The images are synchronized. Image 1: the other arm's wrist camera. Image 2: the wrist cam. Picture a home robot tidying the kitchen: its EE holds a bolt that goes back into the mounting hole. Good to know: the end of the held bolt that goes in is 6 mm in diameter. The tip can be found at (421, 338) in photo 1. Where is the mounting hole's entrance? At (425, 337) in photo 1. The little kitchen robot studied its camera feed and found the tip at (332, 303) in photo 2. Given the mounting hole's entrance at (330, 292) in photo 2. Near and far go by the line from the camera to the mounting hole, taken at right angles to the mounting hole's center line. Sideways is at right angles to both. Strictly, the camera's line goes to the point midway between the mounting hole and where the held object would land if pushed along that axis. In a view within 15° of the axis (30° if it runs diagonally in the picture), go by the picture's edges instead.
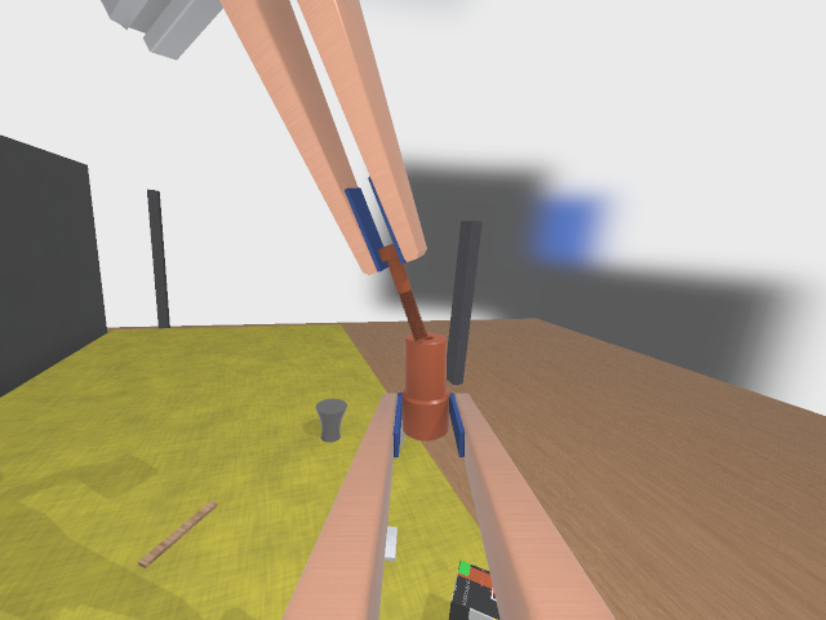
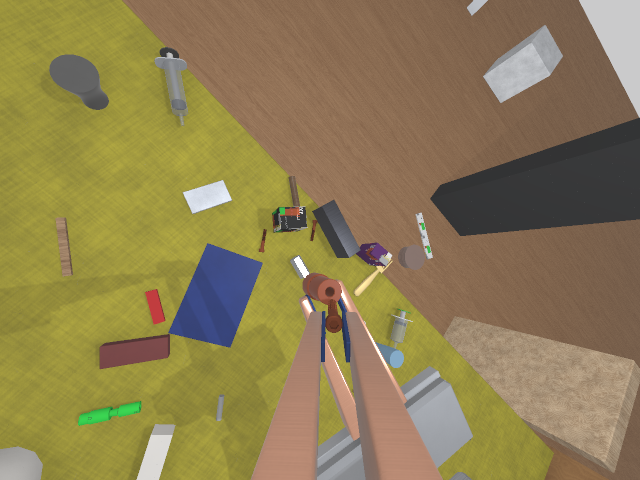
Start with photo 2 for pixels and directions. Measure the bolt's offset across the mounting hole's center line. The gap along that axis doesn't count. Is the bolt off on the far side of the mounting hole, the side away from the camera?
Yes
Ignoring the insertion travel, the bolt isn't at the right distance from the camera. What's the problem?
It's too far from the camera.
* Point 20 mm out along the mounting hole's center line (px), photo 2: (340, 296)
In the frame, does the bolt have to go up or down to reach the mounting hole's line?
It has to go up in the frame.
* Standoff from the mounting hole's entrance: 1.8 mm
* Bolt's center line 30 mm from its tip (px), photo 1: (396, 267)
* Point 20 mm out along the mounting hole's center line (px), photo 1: (425, 291)
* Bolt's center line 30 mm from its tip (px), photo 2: (333, 318)
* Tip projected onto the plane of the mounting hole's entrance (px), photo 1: (421, 342)
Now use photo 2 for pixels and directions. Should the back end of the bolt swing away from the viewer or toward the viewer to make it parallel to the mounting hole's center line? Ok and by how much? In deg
Away, 13 degrees
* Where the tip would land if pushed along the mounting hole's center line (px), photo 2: (331, 302)
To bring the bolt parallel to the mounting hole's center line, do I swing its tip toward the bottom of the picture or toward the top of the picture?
Down
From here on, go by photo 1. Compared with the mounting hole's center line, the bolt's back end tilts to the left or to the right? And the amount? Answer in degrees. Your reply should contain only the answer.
Left, 19 degrees
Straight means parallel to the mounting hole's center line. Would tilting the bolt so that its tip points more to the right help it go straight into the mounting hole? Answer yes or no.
no
